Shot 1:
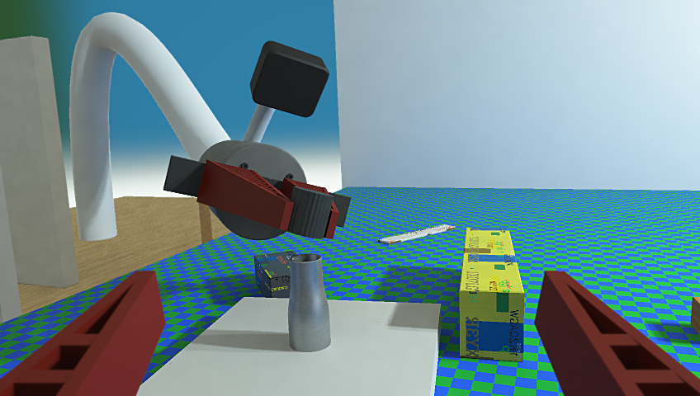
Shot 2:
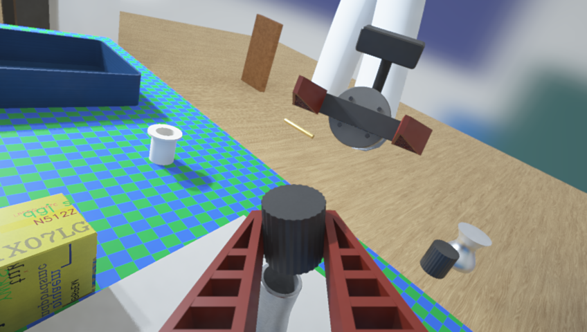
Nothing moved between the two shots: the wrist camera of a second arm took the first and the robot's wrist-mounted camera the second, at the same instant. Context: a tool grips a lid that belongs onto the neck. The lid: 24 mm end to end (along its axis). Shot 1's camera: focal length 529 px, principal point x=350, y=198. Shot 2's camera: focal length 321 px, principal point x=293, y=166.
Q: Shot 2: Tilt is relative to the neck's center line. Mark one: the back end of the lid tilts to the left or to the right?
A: left
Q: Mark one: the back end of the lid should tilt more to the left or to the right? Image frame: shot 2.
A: right
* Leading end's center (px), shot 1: x=303, y=233
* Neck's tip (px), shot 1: x=305, y=257
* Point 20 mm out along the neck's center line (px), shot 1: x=303, y=222
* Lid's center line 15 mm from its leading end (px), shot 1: x=309, y=206
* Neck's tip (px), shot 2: x=281, y=278
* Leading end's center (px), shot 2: x=293, y=252
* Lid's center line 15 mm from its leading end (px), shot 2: x=293, y=220
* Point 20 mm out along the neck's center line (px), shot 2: x=296, y=241
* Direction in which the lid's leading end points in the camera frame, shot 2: [0.00, 0.89, 0.46]
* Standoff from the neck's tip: 13.9 mm
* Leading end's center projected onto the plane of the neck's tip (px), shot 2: x=282, y=277
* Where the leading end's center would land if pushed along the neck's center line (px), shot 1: x=304, y=258
